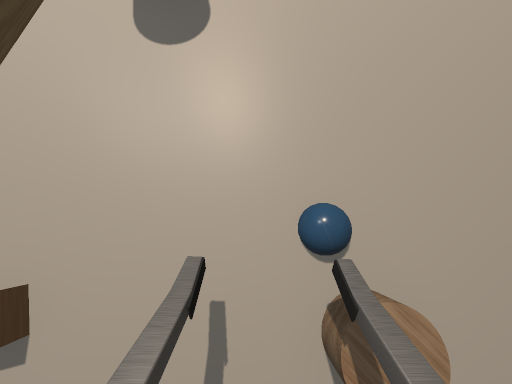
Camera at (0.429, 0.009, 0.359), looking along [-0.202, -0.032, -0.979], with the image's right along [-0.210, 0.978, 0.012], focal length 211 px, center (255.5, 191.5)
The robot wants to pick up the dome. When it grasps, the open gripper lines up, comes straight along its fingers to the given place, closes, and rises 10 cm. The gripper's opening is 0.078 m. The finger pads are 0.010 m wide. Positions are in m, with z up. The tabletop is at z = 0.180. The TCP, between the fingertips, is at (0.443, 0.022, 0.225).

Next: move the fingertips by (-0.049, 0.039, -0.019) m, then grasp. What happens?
The fingers miss it, and close on air.
